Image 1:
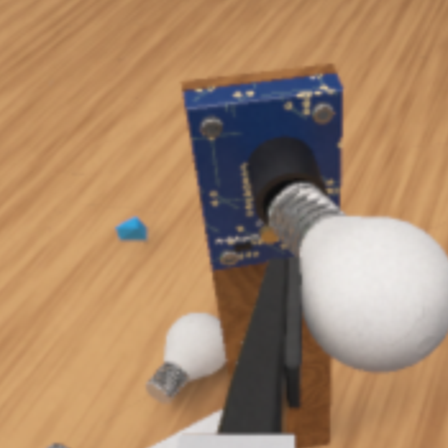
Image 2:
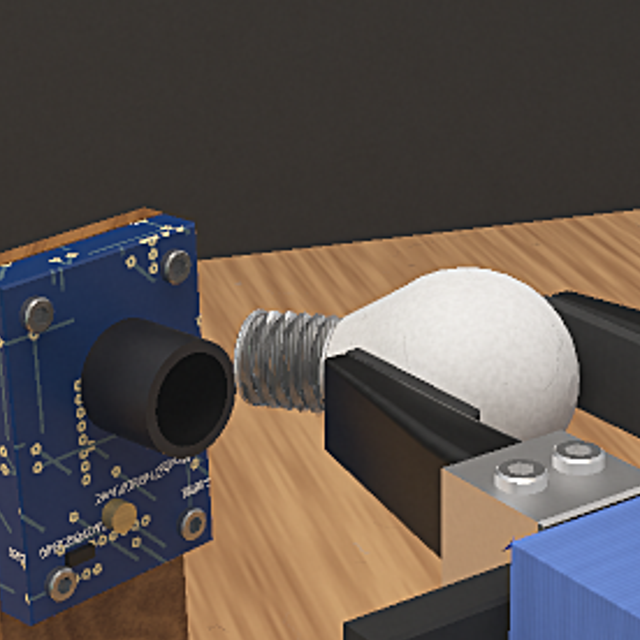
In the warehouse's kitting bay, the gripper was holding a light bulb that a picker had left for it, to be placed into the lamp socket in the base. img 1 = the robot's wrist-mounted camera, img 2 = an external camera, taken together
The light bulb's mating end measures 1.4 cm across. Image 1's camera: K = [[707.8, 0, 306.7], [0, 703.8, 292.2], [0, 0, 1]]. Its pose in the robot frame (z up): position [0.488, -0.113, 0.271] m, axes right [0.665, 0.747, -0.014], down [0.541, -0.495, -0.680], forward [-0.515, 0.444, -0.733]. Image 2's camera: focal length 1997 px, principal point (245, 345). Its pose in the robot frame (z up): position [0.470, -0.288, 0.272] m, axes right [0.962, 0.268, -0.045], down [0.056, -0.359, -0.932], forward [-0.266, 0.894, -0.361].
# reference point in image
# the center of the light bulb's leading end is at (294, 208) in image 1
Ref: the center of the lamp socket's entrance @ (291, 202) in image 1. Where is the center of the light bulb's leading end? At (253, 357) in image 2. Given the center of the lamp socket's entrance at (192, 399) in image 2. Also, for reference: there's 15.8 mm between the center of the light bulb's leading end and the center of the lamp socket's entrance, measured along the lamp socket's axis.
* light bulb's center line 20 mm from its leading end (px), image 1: (344, 260)
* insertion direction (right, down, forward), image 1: [-0.20, -0.72, 0.67]
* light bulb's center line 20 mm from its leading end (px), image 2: (385, 370)
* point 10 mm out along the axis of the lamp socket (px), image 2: (239, 416)
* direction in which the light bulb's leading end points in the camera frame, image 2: [-0.90, -0.09, 0.43]
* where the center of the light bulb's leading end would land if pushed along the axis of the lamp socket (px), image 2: (177, 331)
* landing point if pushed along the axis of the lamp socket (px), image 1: (281, 166)

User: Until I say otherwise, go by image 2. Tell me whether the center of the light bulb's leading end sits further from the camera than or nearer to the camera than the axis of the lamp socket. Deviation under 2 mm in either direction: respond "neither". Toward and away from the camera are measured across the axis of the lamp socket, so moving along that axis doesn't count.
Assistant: nearer

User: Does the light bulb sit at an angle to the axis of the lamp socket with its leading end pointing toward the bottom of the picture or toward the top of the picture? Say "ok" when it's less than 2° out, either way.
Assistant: down

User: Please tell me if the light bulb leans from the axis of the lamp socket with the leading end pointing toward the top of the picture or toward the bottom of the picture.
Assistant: down

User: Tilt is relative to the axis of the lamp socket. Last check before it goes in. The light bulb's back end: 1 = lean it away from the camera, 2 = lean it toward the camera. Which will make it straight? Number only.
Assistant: 2

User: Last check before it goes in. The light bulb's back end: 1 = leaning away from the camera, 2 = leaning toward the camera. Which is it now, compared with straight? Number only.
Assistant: 1
